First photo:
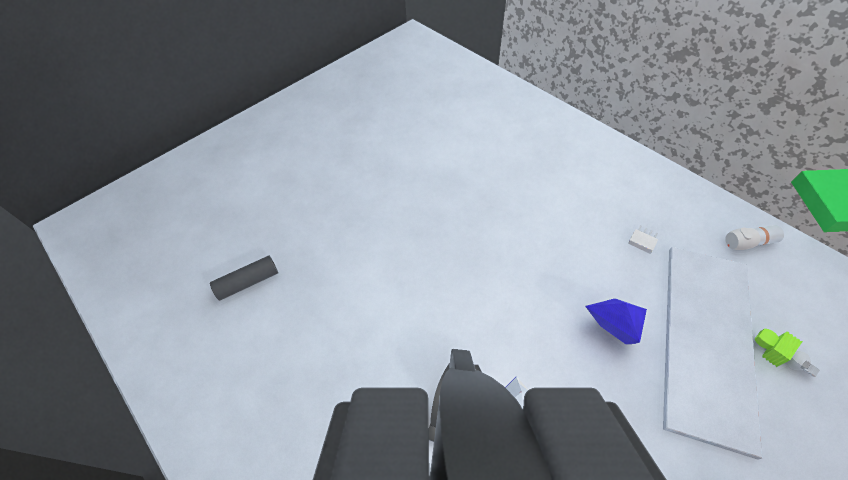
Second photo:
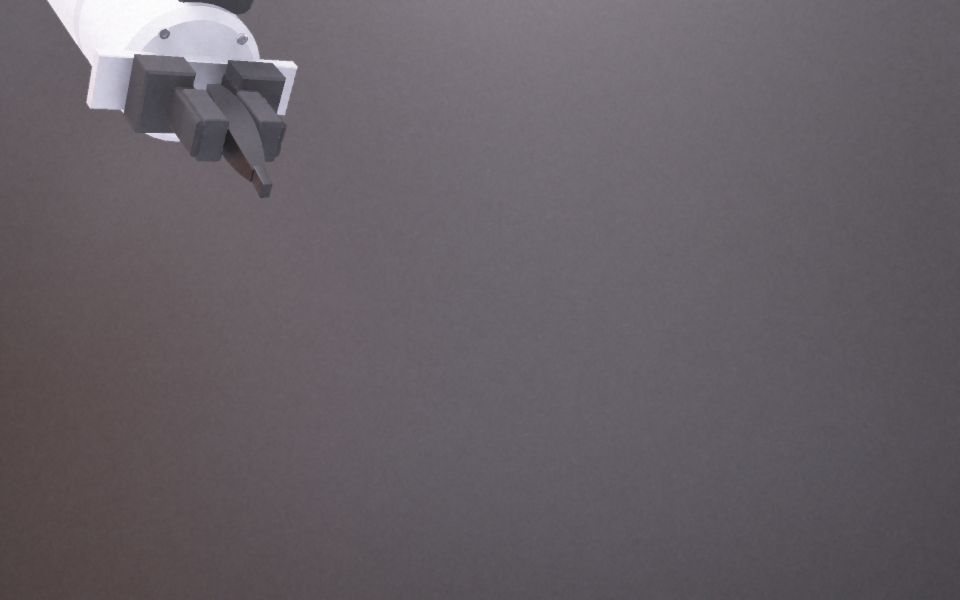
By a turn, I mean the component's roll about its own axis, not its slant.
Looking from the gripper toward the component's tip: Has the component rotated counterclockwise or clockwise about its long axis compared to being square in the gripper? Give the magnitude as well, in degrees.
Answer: clockwise, 6.5°
